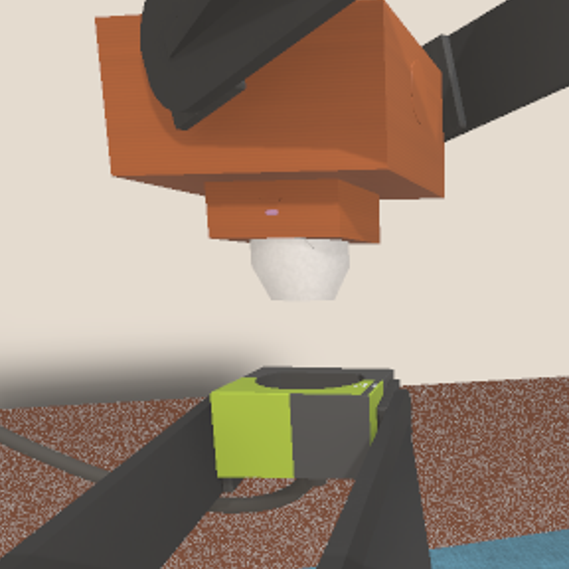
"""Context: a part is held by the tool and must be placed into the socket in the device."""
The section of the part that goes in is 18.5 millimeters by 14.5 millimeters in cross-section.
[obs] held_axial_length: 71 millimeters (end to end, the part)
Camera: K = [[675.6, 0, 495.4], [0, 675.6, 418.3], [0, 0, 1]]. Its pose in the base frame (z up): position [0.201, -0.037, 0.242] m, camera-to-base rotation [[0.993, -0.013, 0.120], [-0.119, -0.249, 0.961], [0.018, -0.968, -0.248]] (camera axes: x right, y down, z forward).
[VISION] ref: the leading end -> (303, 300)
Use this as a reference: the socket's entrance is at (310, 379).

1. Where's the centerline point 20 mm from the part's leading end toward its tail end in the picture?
(297, 194)
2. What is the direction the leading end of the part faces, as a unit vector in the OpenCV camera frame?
[0.00, 0.98, 0.20]
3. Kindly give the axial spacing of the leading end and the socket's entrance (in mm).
15
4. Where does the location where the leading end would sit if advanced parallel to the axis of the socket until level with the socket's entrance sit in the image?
(307, 376)
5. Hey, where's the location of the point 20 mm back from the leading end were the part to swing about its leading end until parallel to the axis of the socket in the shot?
(297, 194)
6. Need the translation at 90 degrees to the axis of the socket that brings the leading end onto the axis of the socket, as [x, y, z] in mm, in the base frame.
[1.2, -3.0, 0.0]
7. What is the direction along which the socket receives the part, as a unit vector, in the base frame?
[0.00, -0.01, -1.00]
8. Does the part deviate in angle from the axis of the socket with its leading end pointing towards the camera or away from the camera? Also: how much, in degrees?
3° towards
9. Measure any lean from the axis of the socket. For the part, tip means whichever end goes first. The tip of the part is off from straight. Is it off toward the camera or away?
toward
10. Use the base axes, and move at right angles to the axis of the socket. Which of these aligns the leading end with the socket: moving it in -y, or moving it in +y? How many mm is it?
3 mm -y
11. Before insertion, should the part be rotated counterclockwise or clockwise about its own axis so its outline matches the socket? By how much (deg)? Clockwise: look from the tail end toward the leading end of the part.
8° counterclockwise
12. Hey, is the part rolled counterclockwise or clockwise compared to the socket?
clockwise
